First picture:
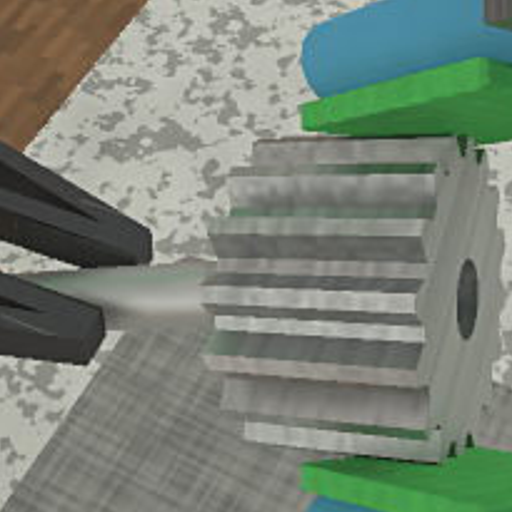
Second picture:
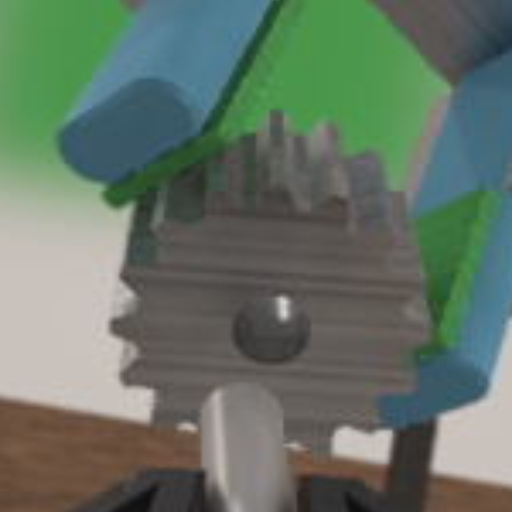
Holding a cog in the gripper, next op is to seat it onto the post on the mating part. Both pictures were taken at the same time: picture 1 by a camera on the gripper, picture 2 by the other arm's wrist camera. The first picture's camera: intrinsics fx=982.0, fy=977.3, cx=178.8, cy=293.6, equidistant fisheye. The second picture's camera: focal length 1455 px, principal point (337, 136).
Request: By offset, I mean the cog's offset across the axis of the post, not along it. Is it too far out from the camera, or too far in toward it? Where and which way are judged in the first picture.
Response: Too far in toward the camera, 4.5 mm.
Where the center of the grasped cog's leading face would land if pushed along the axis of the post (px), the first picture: (198, 295)

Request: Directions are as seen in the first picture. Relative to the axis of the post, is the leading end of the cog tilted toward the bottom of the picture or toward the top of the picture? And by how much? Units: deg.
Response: Up, 4 degrees

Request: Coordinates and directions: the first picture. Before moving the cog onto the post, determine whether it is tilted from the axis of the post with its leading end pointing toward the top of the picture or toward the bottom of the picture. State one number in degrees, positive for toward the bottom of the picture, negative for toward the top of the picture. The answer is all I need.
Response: -4
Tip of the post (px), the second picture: (241, 416)
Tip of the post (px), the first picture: (220, 294)
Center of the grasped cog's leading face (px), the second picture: (271, 331)
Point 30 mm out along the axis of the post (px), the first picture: (493, 283)
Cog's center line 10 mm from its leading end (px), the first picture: (373, 295)
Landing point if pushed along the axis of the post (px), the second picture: (277, 387)
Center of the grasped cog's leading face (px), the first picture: (280, 291)
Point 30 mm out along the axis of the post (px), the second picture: (229, 254)
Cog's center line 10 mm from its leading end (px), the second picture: (270, 282)
